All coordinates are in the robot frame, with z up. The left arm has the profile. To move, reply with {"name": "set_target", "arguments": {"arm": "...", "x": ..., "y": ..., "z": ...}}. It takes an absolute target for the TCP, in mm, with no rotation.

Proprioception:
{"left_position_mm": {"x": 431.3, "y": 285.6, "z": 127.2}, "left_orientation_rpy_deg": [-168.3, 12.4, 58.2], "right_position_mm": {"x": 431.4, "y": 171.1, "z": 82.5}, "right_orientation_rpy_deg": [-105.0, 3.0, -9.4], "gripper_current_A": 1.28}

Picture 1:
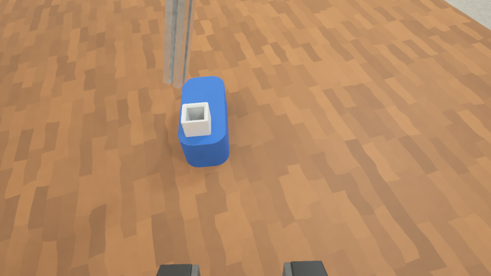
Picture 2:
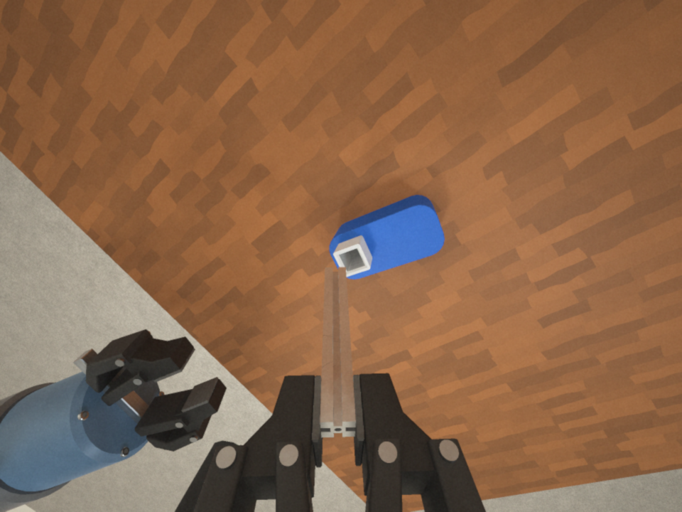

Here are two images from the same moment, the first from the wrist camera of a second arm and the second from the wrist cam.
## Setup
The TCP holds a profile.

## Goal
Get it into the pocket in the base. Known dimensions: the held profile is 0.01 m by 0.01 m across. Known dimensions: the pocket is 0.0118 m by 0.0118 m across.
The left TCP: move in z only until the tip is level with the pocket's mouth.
{"name": "set_target", "arguments": {"arm": "left", "x": 431.3, "y": 285.6, "z": 99.8}}
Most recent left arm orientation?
[-168.3, 12.4, 58.2]
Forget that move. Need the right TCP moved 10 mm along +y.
{"name": "set_target", "arguments": {"arm": "right", "x": 431.4, "y": 181.1, "z": 82.5}}
